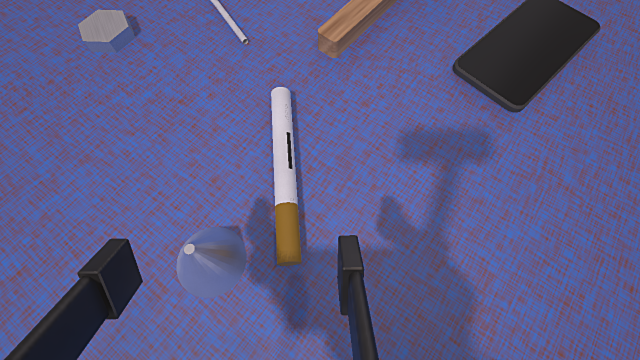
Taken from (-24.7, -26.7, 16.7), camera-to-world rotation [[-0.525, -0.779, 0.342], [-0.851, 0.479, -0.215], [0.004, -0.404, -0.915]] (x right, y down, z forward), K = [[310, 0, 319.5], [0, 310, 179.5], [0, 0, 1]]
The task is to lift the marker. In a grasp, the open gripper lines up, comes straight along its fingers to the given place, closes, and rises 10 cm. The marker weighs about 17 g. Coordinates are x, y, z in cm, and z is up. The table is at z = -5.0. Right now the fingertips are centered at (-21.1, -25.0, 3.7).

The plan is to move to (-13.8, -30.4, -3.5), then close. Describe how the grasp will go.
It's held firmly, and lifts cleanly.

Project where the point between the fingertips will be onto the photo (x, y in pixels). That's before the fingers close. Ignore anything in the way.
(283, 150)
